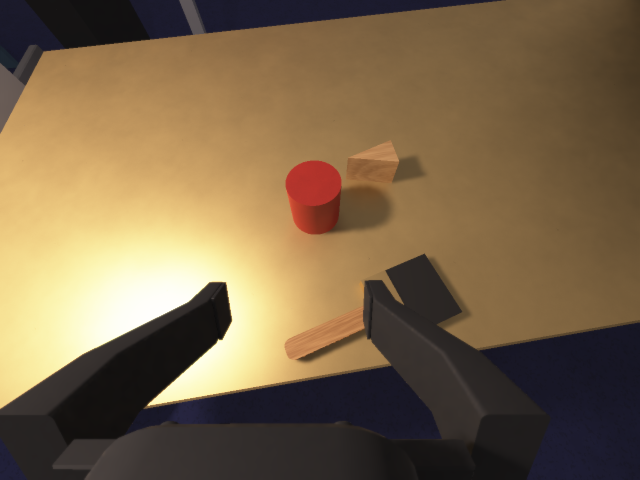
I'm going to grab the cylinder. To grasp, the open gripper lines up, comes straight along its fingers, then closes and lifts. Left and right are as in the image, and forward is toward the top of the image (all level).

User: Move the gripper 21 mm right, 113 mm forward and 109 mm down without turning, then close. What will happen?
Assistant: A finger hits the cylinder on the way in.

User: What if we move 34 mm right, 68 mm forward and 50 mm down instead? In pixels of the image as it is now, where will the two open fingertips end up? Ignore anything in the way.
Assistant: (309, 226) and (393, 224)

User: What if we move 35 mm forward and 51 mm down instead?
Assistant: (261, 267) and (350, 266)

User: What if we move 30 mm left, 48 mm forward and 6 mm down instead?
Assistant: (194, 220) and (304, 218)

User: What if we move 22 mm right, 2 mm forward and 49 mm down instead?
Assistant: (288, 314) and (387, 314)

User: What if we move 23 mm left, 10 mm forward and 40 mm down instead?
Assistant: (218, 298) and (318, 297)

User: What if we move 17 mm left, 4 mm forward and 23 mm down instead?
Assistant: (215, 303) and (327, 302)

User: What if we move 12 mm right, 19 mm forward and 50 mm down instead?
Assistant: (275, 289) and (369, 288)

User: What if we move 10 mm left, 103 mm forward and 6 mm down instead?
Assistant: (241, 149) and (336, 147)
